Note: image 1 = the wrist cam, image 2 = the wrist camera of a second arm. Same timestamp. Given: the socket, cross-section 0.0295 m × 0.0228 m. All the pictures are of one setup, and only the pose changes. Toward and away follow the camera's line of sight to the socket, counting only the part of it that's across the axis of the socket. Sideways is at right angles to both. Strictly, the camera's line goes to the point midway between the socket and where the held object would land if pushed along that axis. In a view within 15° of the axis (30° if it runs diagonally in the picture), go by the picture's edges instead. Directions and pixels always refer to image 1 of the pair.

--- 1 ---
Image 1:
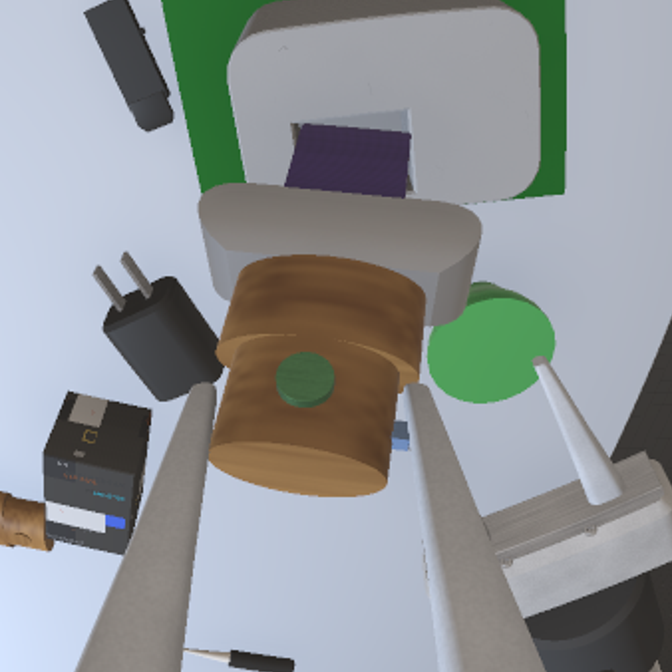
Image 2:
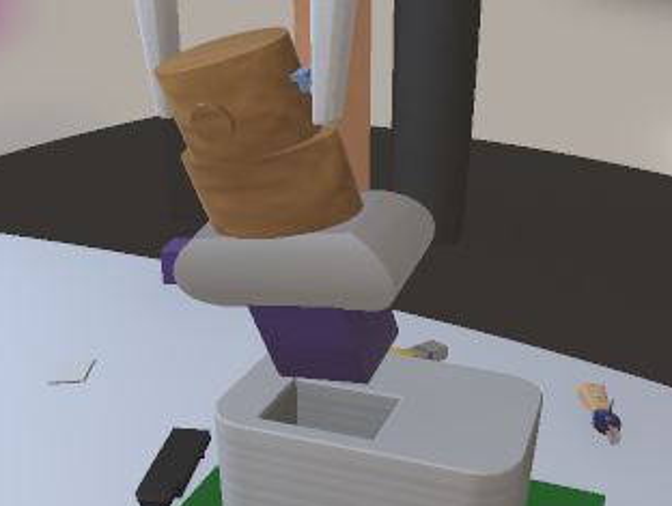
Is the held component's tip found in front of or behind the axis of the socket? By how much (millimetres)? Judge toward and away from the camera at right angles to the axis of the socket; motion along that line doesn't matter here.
5.1 mm in front
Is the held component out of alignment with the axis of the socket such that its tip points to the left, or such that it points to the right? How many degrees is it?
12° right
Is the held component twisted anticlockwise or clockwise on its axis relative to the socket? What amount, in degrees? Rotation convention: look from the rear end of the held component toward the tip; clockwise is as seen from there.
8° clockwise
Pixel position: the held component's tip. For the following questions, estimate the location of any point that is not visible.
[356, 156]
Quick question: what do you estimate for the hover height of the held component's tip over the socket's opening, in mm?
11.9

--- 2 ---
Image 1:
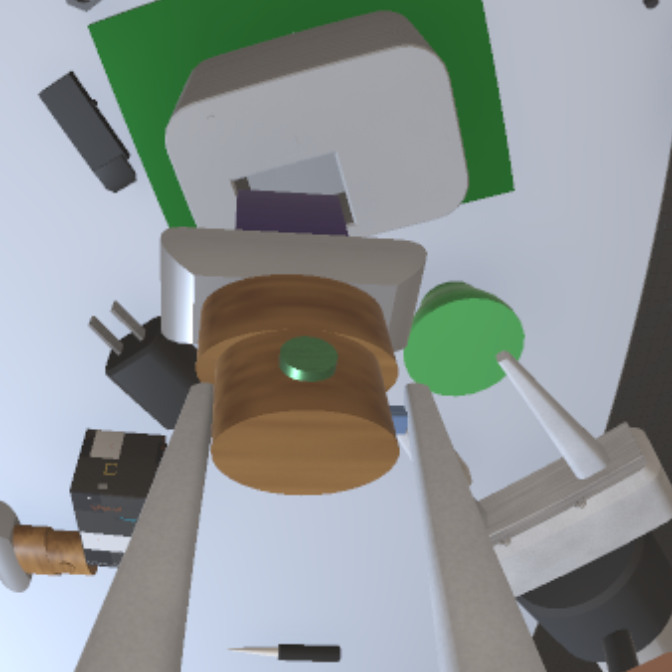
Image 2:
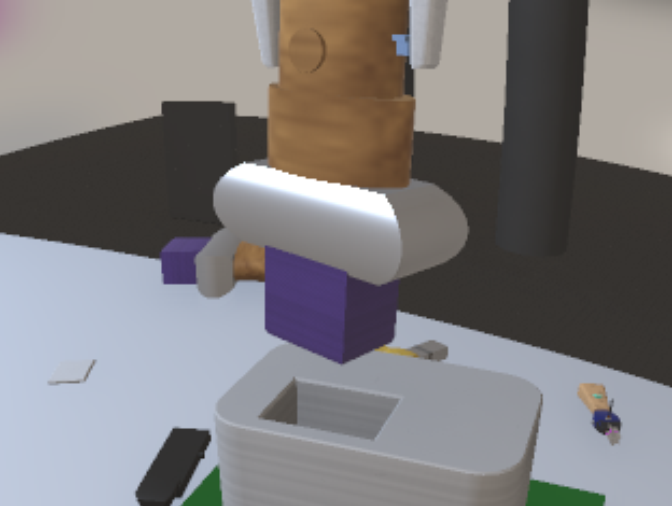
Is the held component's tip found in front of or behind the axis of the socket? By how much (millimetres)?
2.6 mm in front
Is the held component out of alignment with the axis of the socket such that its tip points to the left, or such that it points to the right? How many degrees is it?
2° left
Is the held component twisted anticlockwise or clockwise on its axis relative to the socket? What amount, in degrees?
22° clockwise
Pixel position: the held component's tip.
[284, 223]
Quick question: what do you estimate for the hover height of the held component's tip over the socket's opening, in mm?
17.4

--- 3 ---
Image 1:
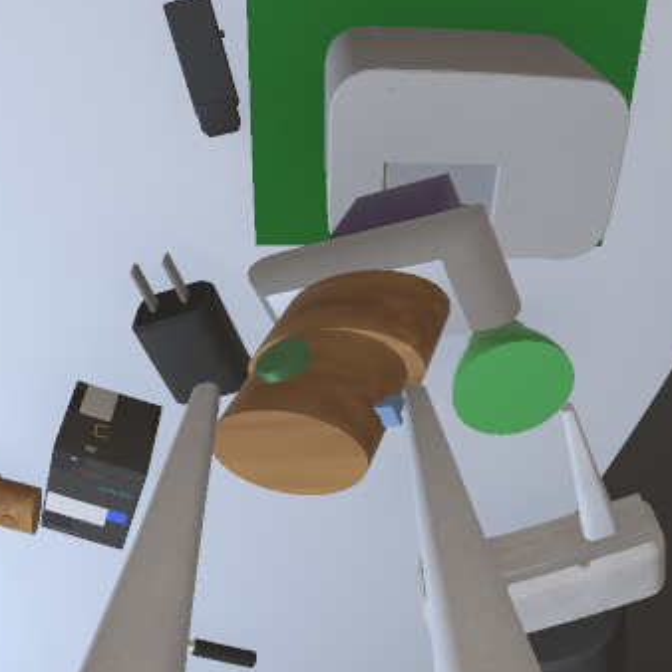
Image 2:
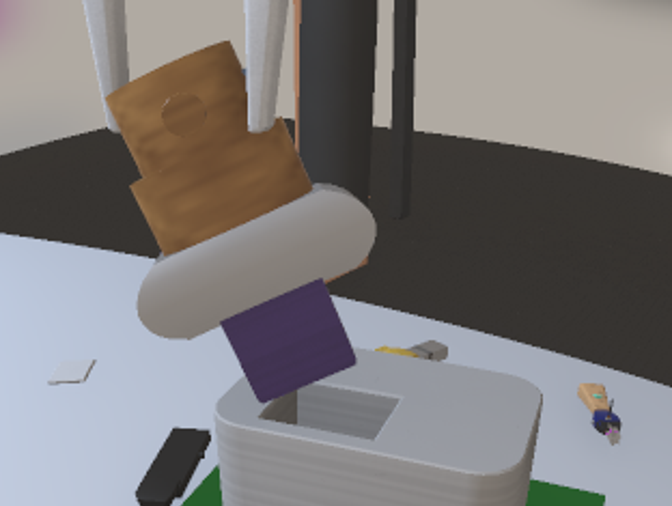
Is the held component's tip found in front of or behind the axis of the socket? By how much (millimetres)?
3.2 mm in front
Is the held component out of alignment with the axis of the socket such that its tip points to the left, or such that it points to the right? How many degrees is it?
22° right
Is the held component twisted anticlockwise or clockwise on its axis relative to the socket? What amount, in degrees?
27° anticlockwise
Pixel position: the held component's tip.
[417, 216]
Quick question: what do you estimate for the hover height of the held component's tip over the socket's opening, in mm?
8.0

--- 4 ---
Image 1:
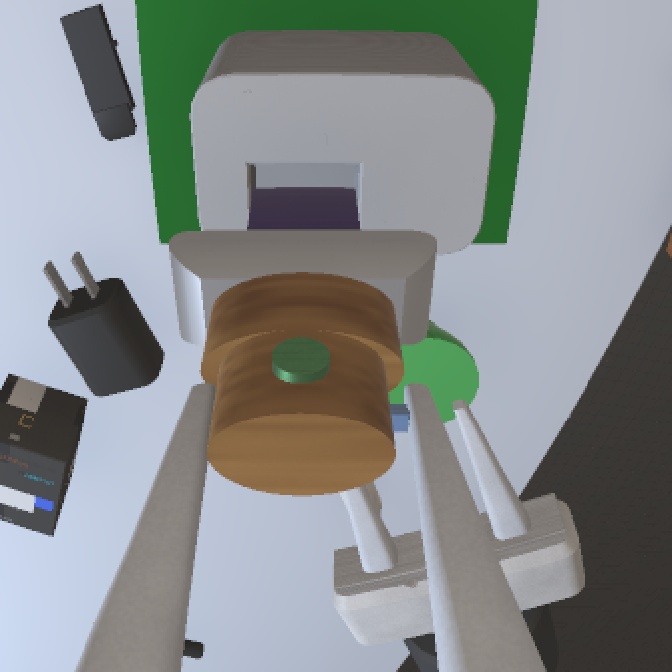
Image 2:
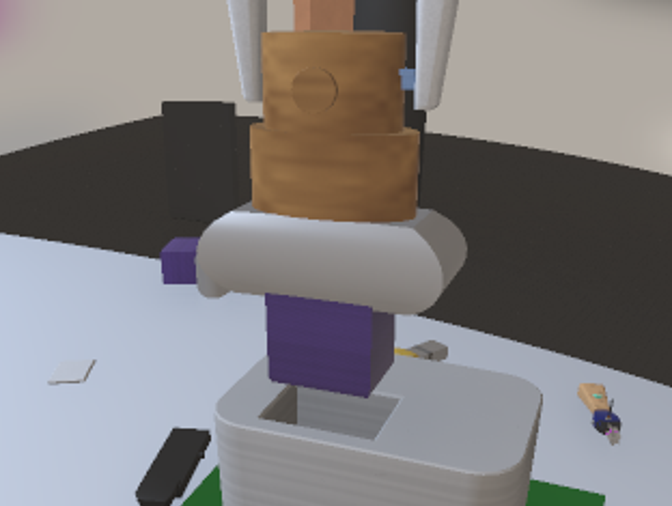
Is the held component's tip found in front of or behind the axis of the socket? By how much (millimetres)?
0.0 mm
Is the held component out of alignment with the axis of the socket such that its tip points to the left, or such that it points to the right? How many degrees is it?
0°
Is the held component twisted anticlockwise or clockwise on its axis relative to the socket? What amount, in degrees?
0°
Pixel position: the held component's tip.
[304, 218]
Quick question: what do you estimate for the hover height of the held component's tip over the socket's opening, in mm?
9.2

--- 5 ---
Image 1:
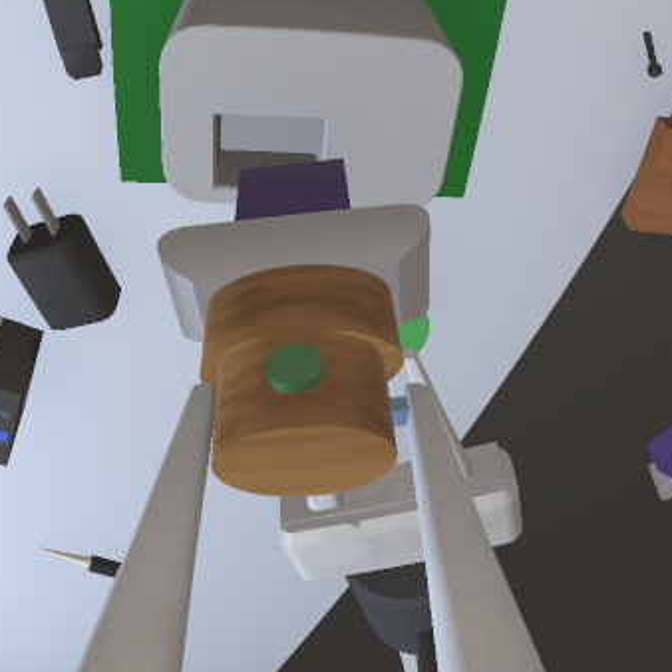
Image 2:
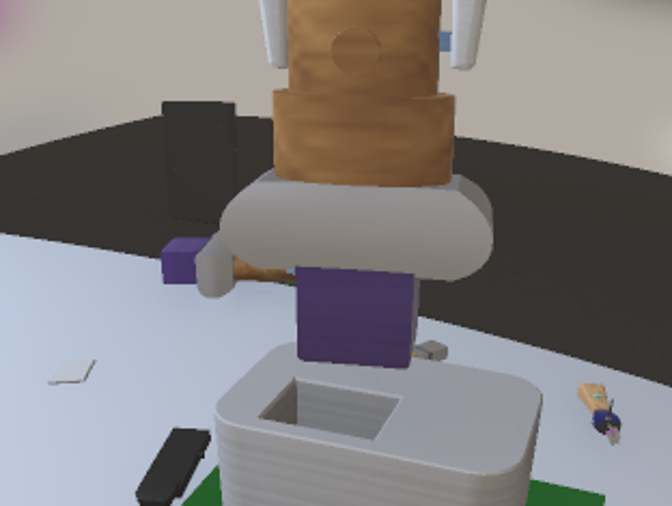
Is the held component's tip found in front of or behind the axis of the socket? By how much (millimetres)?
1.5 mm behind
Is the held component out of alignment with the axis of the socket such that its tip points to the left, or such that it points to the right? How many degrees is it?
0°
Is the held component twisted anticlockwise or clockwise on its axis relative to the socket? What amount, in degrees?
10° anticlockwise
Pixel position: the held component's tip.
[295, 193]
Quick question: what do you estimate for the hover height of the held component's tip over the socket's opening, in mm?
17.7
